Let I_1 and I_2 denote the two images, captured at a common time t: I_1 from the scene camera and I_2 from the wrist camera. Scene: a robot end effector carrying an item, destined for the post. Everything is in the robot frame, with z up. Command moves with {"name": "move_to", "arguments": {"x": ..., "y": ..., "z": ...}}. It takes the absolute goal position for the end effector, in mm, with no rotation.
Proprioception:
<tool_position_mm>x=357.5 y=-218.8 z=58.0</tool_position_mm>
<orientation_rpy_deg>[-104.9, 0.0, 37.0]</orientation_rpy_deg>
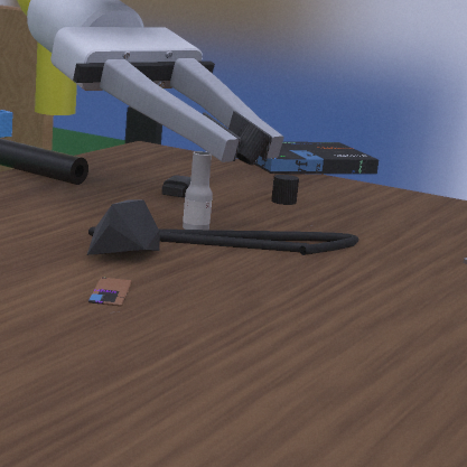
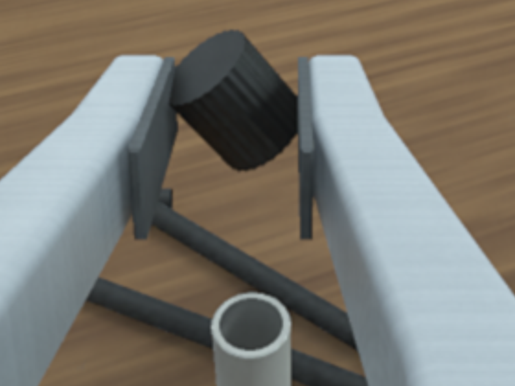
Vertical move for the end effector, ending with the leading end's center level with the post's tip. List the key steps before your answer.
Now at x=357.5 y=-218.8 z=58.0
Move by x=0.0 y=0.0 z=-5.1
x: 357.5 + 0.0 = 357.5
y: -218.8 + 0.0 = -218.8
z: 58.0 - 5.1 = 52.9
Final answer: {"name": "move_to", "arguments": {"x": 357.5, "y": -218.8, "z": 52.9}}
